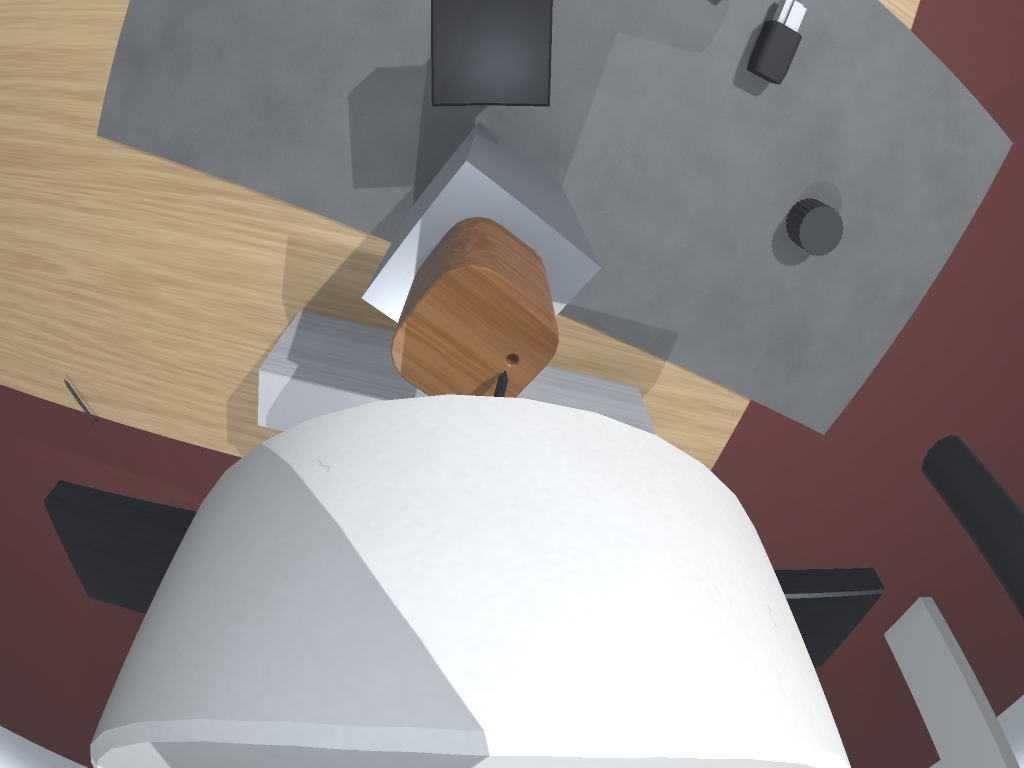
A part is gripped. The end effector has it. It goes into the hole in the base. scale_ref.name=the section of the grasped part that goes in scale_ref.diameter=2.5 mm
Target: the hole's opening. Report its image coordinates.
[512, 360]
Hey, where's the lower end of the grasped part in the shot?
[505, 371]
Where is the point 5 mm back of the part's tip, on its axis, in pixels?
[502, 383]
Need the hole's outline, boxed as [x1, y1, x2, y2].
[506, 354, 518, 365]
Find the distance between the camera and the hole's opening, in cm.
13.9 cm
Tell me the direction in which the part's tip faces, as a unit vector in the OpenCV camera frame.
[0.13, -0.58, 0.81]
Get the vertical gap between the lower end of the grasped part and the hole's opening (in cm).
0.11
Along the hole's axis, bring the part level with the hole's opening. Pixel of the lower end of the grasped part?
[505, 368]
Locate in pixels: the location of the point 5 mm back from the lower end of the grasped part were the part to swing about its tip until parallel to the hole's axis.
[505, 381]
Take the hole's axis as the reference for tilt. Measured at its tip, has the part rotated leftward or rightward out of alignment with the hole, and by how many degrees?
Rightward, 9.0°
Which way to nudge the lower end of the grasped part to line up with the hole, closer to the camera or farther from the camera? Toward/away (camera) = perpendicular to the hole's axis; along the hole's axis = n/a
Closer
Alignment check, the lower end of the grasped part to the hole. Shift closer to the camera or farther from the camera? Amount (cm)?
0.23 cm closer
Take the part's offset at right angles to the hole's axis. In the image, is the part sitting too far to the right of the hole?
No
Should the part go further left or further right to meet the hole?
right
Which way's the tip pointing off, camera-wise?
Toward the camera.
